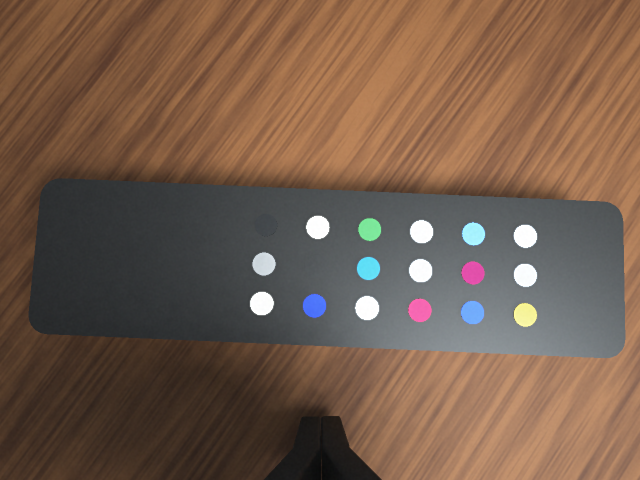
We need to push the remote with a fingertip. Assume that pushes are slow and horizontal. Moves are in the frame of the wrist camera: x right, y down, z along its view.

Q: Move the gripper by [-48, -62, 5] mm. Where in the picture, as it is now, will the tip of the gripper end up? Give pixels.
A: [179, 252]

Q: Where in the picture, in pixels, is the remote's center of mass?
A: [328, 267]

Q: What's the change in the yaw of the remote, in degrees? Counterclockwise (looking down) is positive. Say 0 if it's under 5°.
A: -20
